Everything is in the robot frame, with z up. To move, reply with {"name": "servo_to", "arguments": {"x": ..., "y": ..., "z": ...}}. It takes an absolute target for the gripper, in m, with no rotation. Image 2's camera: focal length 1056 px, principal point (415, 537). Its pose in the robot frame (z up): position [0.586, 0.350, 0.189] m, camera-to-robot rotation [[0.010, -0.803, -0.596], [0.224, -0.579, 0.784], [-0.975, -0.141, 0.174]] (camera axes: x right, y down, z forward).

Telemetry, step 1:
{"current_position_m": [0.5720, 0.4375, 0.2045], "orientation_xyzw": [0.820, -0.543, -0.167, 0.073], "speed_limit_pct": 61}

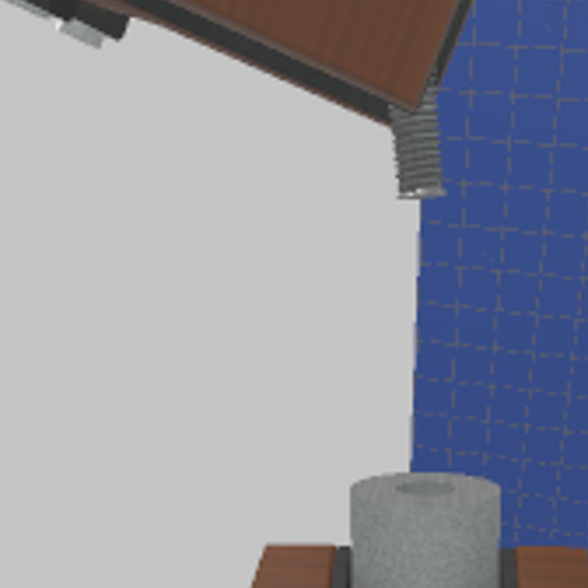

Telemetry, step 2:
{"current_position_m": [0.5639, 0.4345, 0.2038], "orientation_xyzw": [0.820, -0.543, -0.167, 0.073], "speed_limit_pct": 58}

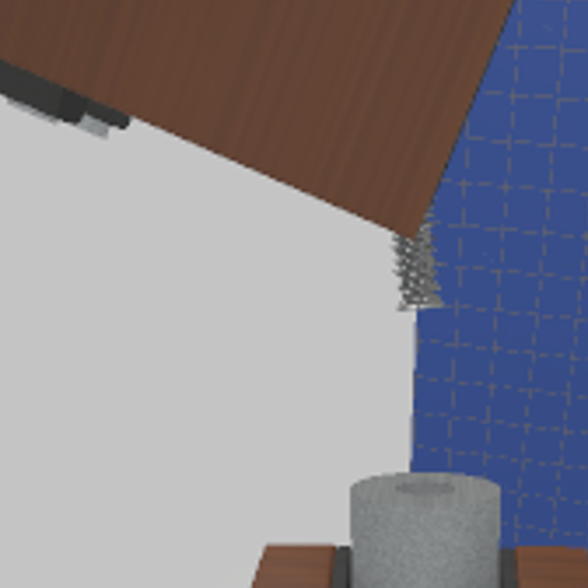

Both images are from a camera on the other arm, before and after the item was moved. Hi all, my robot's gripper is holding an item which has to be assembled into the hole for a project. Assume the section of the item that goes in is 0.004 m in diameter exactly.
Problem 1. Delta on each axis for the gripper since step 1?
[-0.0081, -0.0030, -0.0007]

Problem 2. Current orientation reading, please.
[0.820, -0.543, -0.167, 0.073]

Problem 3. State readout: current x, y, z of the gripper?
[0.5639, 0.4345, 0.2038]
